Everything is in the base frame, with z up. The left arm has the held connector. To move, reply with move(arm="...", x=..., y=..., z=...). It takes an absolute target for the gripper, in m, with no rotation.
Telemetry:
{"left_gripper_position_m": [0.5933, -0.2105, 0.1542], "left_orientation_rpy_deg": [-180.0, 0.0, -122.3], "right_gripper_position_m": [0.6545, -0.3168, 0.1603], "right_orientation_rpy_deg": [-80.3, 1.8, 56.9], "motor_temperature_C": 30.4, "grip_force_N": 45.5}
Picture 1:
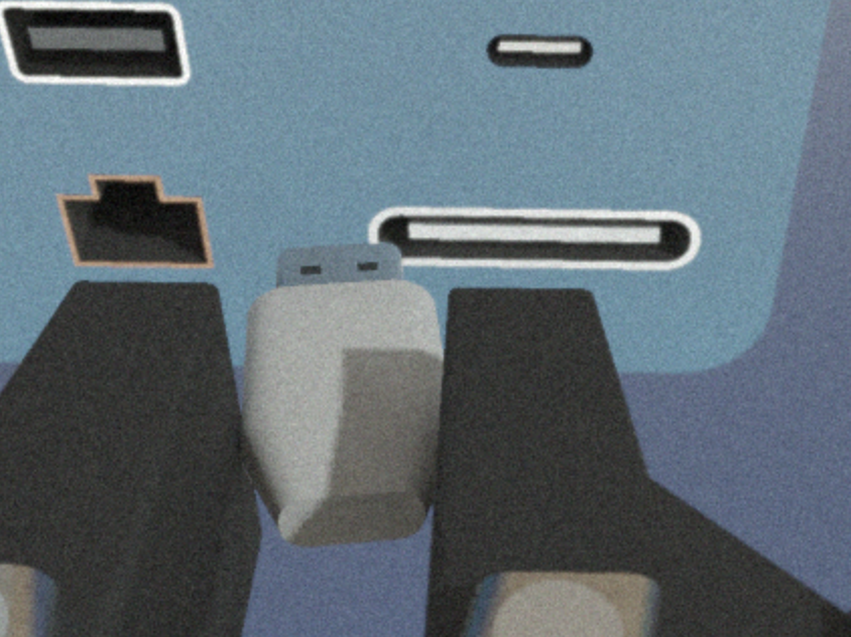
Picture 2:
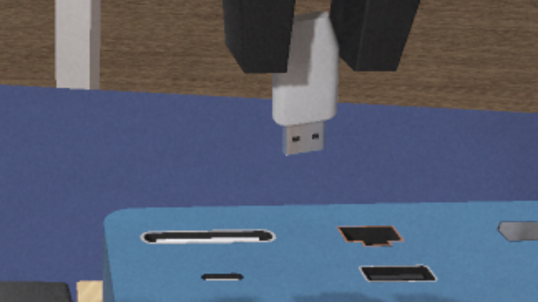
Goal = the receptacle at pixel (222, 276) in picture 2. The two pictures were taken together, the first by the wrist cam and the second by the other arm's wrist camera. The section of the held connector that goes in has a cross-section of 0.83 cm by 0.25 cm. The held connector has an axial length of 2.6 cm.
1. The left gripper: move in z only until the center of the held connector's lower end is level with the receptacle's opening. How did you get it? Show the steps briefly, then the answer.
Now at [0.5933, -0.2105, 0.1542]
Move by [0.0000, 0.0000, -0.0268]
x: 0.5933 + 0.0000 = 0.5933
y: -0.2105 + 0.0000 = -0.2105
z: 0.1542 - 0.0268 = 0.1274
So: move(arm="left", x=0.5933, y=-0.2105, z=0.1274)
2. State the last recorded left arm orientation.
[-180.0, 0.0, -122.3]
